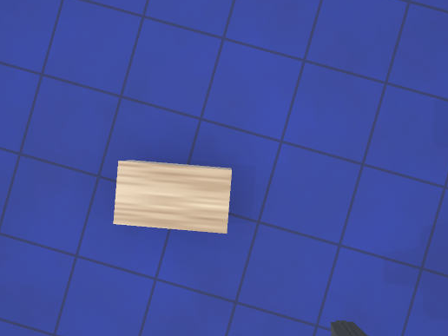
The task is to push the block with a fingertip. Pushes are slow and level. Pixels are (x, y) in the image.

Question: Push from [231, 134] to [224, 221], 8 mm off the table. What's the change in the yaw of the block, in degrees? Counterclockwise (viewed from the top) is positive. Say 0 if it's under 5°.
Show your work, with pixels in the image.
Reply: In the image, it goes mostly down.
The center of mass is at [175, 194].
The push's line passes right of the center of mass.
Pushing down, right of the center of mass, turns it clockwise.
Answer: -49
